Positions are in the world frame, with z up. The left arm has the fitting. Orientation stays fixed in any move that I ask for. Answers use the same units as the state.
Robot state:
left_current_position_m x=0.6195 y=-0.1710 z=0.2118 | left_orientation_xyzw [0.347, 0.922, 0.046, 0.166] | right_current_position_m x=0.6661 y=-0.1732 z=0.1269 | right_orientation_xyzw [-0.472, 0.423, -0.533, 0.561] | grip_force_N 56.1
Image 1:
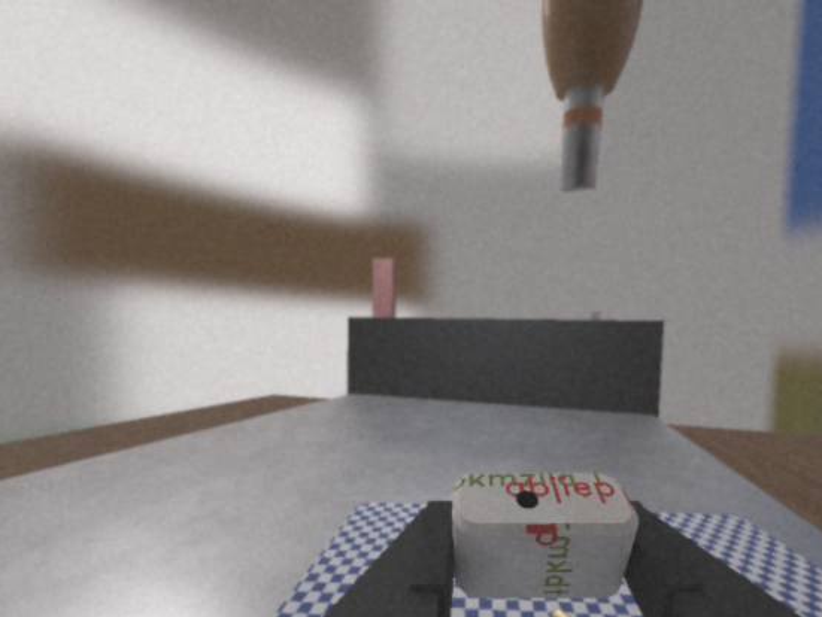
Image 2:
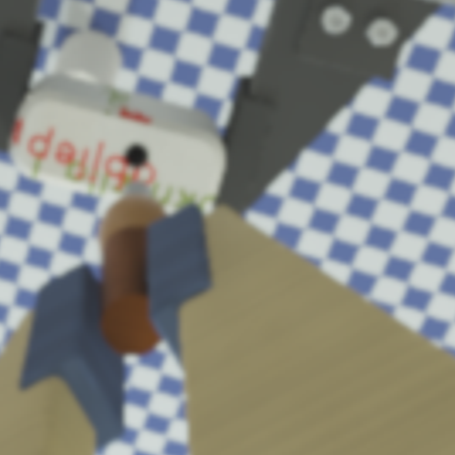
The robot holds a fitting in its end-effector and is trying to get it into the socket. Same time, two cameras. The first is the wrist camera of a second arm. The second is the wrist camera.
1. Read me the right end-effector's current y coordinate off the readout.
-0.1732

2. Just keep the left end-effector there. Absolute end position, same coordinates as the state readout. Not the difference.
x=0.6195 y=-0.1710 z=0.2118
